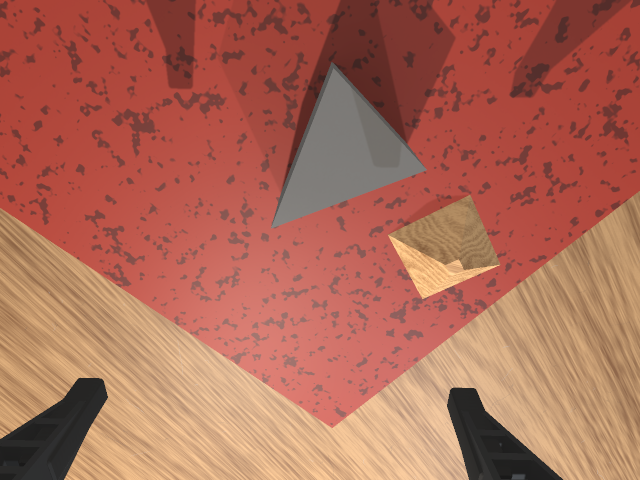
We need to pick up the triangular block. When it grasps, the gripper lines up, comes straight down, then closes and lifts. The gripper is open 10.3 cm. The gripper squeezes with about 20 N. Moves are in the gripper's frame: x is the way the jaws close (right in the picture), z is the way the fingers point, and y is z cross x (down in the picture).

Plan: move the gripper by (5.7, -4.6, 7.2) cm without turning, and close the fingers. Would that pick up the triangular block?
No
